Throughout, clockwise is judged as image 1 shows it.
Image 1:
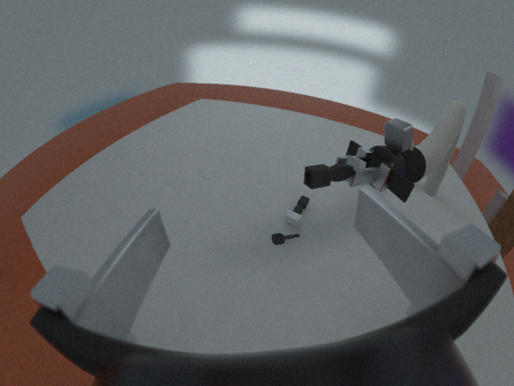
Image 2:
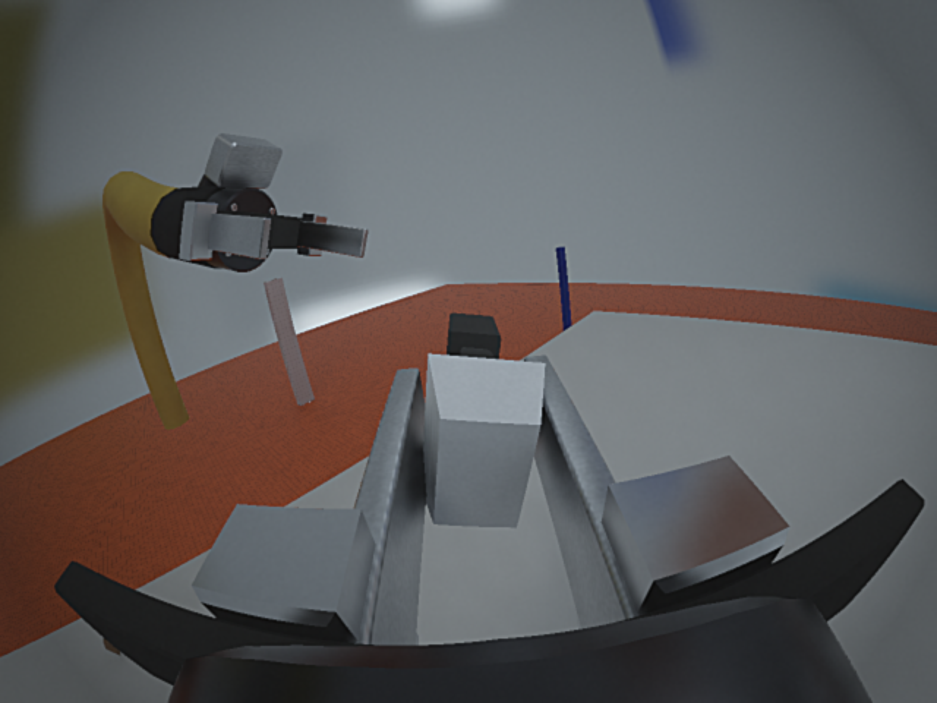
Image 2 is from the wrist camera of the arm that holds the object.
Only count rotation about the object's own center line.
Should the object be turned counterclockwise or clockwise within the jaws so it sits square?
clockwise
